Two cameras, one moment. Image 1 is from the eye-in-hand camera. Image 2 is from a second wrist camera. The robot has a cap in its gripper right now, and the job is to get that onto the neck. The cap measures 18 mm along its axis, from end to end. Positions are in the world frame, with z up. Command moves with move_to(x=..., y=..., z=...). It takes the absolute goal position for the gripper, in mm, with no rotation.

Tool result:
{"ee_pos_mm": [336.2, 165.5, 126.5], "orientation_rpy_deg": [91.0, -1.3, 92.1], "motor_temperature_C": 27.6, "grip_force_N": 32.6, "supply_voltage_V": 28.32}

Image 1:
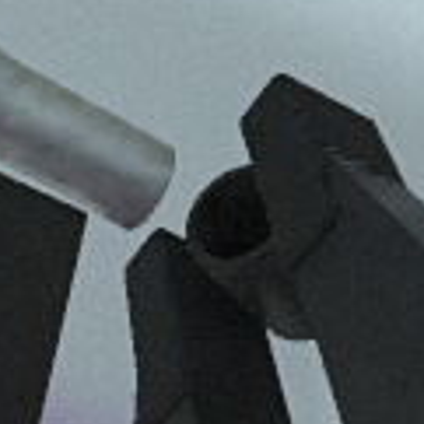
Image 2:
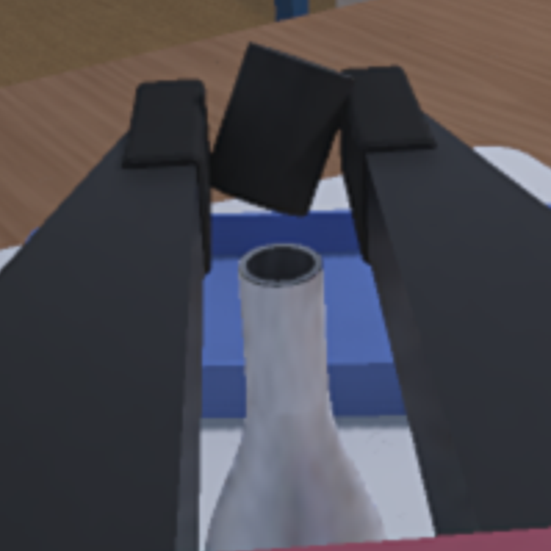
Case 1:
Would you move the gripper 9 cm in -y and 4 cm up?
move_to(x=336.2, y=75.5, z=166.5)
